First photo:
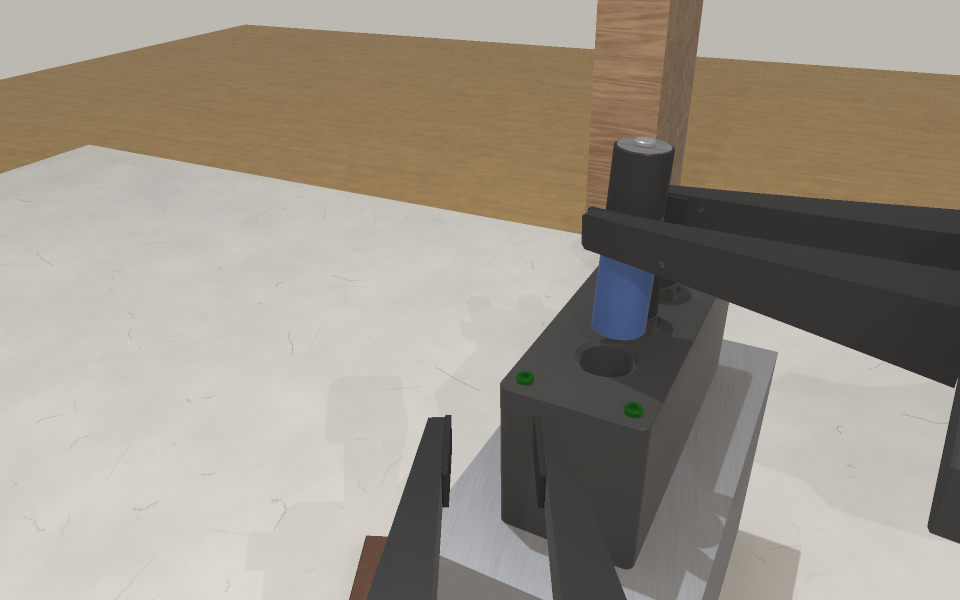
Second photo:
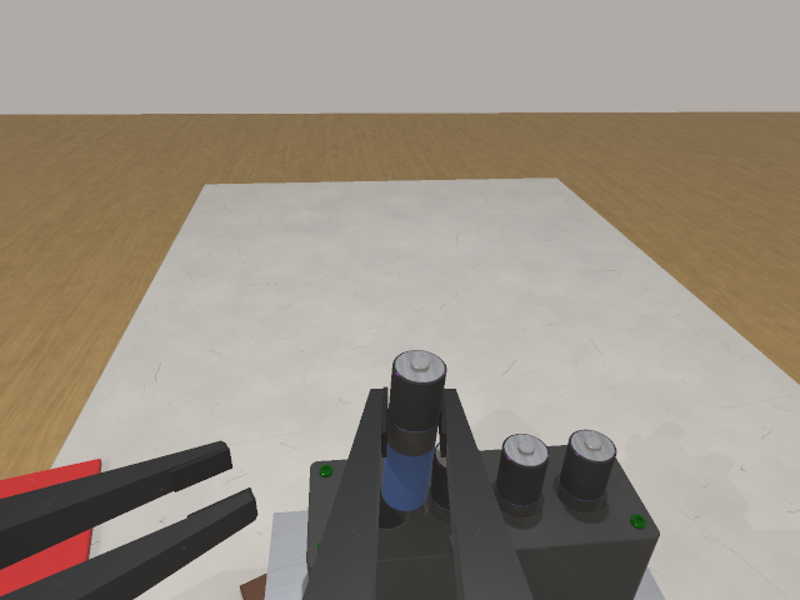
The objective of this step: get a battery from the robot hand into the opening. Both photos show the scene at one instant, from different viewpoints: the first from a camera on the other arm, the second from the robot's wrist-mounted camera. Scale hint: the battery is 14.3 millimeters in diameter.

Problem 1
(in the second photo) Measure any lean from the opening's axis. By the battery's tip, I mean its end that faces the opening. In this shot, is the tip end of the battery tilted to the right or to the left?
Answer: It's tilted to the left.

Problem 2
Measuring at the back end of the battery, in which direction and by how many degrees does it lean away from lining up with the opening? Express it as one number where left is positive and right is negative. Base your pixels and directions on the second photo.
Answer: -3°

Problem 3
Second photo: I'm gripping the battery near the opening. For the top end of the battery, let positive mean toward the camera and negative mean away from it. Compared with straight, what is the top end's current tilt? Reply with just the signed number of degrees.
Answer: 2

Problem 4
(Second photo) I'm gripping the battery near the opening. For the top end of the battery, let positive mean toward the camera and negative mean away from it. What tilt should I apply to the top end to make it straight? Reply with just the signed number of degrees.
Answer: -2

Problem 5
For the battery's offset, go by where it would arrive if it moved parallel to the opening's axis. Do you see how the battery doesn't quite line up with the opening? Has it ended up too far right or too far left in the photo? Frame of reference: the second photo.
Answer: It's ended up too far right.

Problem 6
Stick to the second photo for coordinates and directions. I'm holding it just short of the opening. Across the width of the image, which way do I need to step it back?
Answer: To the left.

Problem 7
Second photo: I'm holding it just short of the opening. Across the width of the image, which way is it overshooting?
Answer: To the right.
